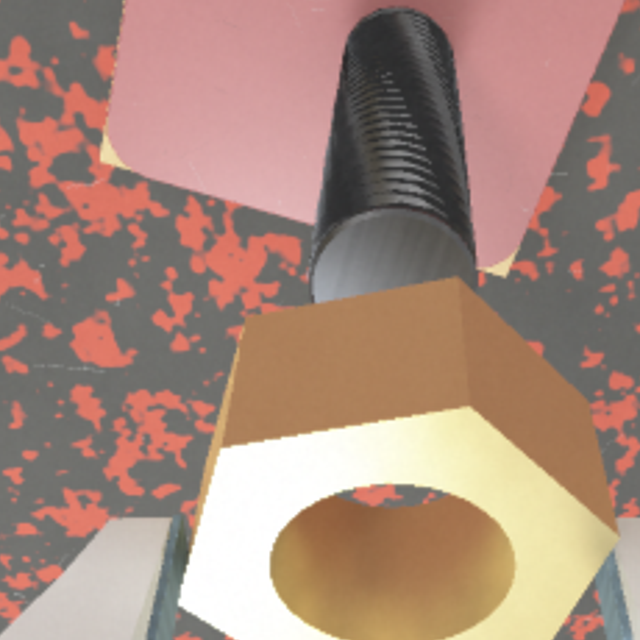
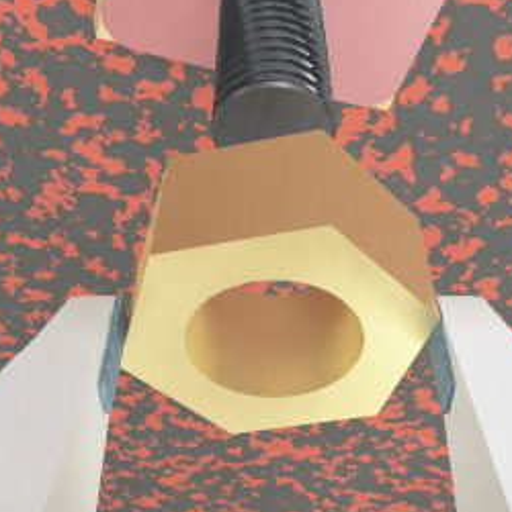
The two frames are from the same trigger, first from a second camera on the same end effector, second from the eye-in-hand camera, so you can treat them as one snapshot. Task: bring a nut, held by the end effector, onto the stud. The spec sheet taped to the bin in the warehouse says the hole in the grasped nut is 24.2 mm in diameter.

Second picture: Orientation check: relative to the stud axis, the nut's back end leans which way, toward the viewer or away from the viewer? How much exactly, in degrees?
toward, 4°
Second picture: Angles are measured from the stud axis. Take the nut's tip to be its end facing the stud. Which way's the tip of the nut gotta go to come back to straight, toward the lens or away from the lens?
Toward
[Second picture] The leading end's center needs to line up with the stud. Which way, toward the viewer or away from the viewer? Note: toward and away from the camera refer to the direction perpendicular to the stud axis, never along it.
away
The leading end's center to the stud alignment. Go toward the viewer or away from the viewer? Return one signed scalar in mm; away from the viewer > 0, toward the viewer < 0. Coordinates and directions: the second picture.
2.0
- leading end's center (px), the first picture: [391, 432]
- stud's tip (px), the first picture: [393, 288]
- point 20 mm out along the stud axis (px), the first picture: [391, 372]
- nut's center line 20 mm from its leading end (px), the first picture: [392, 568]
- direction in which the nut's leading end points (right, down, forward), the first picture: [0.00, -0.63, 0.77]
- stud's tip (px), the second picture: [273, 135]
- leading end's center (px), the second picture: [274, 241]
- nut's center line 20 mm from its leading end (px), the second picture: [274, 340]
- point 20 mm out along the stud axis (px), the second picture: [275, 209]
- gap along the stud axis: 29.1 mm
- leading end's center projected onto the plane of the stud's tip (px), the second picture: [272, 126]
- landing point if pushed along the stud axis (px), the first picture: [394, 301]
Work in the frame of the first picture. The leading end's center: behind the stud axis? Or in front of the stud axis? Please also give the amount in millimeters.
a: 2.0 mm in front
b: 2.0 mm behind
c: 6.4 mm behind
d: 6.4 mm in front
b
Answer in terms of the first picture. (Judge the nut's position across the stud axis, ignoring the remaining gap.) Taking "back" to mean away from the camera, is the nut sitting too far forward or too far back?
too far back
